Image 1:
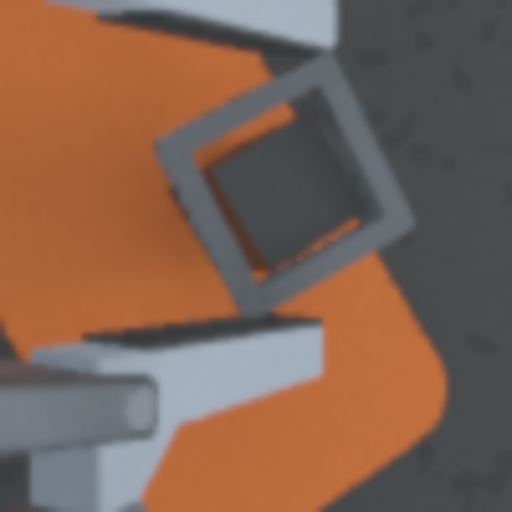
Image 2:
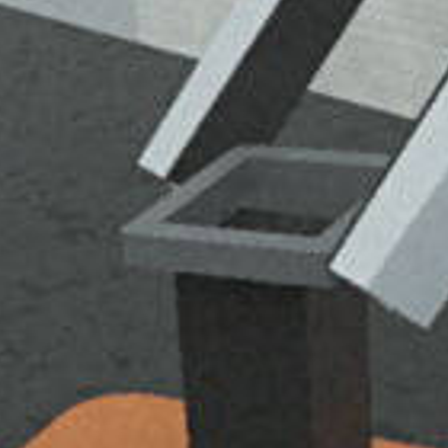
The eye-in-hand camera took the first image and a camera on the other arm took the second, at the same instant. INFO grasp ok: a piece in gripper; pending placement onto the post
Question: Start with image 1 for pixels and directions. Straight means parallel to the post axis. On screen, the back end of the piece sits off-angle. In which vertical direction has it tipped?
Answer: Down
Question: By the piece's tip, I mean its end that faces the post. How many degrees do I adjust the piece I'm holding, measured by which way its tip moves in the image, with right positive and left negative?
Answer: 3°
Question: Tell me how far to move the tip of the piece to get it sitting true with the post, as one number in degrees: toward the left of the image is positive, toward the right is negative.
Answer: -3°
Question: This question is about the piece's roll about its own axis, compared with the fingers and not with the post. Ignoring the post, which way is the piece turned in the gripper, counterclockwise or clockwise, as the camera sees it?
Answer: It's turned counterclockwise in the gripper.
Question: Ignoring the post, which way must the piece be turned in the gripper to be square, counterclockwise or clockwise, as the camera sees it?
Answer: It must be turned clockwise in the gripper.
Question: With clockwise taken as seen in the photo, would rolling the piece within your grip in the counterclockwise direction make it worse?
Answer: Yes
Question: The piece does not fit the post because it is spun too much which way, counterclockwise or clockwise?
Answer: clockwise
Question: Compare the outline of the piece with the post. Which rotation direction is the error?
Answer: Clockwise
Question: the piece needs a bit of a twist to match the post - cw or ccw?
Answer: ccw
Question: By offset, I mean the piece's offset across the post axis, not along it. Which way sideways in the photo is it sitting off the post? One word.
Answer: left
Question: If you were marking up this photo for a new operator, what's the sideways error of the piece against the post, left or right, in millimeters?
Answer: Left, 1.6 mm
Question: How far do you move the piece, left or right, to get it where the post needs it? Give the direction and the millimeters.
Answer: 1.6 mm right
